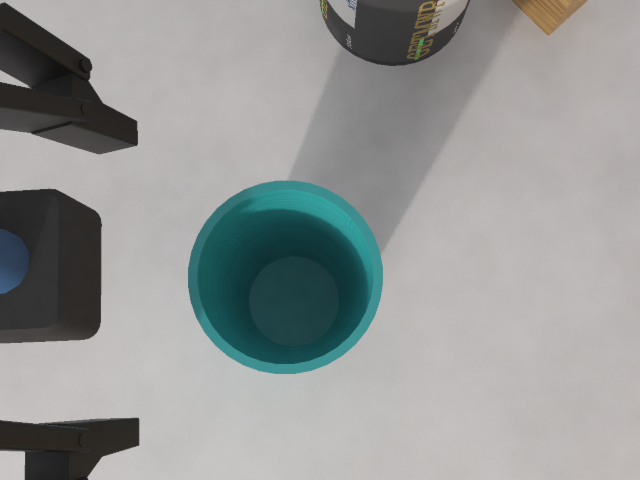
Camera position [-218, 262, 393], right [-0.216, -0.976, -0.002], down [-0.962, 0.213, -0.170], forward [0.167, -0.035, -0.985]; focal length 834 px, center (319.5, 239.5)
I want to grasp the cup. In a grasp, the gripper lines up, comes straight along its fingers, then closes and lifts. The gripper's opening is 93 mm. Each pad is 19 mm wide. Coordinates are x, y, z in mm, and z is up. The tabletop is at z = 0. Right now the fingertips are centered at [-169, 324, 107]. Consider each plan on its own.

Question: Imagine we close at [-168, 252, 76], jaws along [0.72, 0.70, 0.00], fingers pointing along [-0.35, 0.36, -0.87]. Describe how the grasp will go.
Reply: It's held firmly, and lifts cleanly.

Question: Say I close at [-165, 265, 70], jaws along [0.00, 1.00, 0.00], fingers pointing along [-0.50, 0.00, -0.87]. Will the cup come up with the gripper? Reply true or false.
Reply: true

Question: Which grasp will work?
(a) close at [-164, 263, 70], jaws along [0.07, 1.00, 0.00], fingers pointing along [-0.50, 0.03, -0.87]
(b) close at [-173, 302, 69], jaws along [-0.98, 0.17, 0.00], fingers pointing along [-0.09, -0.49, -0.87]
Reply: (a)
